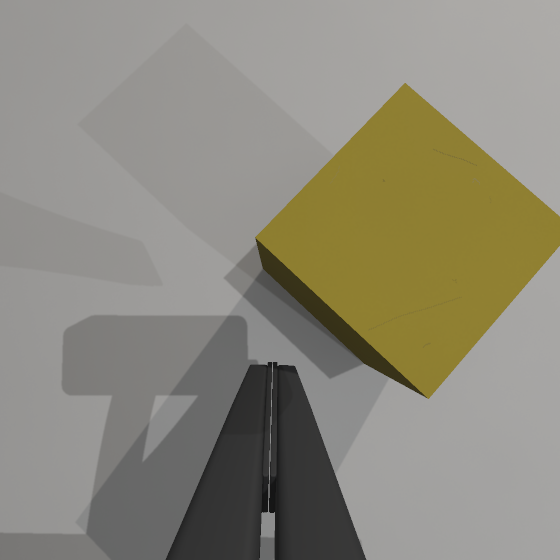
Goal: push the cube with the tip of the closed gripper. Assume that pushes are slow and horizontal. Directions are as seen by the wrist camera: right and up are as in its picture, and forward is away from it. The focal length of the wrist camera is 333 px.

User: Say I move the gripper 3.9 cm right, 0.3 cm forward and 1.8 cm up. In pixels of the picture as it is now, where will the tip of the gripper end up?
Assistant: (403, 315)

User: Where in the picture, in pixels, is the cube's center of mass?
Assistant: (380, 253)

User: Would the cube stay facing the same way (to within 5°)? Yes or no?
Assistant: No
